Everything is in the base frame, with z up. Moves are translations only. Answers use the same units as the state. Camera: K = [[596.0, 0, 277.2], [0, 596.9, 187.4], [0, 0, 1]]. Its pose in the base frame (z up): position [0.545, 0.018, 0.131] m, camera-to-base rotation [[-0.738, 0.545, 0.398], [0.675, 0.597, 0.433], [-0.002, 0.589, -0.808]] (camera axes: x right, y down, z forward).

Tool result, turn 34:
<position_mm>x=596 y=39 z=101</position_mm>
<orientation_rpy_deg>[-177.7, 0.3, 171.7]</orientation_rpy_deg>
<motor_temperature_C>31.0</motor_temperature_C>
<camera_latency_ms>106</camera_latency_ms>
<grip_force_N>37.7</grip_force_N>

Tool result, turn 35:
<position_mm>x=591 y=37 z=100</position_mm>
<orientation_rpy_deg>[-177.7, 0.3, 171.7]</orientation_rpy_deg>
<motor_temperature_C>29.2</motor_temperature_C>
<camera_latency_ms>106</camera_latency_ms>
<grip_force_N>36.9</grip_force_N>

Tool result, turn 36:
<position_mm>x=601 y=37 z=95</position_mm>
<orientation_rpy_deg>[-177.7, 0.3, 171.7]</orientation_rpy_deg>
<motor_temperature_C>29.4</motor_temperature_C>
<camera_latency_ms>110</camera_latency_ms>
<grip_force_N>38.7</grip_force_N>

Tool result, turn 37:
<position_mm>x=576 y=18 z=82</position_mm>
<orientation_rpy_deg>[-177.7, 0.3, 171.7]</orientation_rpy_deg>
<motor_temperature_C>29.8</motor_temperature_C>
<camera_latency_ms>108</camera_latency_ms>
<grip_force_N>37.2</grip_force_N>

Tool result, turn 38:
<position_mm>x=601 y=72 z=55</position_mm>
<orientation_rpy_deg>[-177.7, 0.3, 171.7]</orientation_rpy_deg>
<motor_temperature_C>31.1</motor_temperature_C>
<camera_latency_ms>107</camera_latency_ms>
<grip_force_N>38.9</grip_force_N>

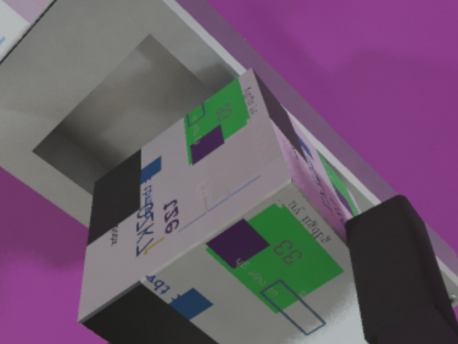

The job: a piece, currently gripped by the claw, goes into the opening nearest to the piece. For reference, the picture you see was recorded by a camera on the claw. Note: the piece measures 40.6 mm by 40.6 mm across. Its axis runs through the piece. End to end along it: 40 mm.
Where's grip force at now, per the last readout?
38.9 N

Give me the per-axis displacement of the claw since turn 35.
x=10 y=35 z=-45

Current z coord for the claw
55

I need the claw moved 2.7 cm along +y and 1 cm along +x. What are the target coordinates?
x=611 y=99 z=55

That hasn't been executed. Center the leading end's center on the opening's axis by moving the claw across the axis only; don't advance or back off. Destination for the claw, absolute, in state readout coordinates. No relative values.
x=612 y=59 z=55
